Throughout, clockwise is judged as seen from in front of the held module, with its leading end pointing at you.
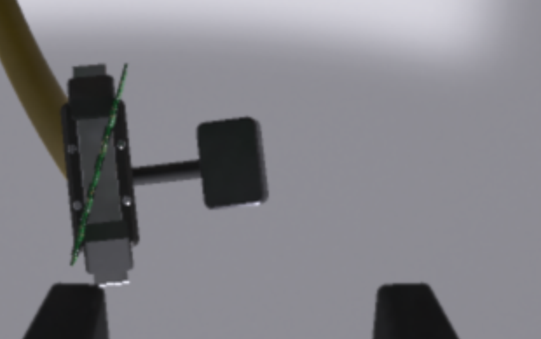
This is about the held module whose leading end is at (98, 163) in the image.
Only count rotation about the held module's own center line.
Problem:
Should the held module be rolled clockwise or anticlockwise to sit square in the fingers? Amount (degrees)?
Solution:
21 degrees anticlockwise
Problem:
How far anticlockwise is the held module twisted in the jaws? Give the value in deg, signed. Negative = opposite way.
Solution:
-21
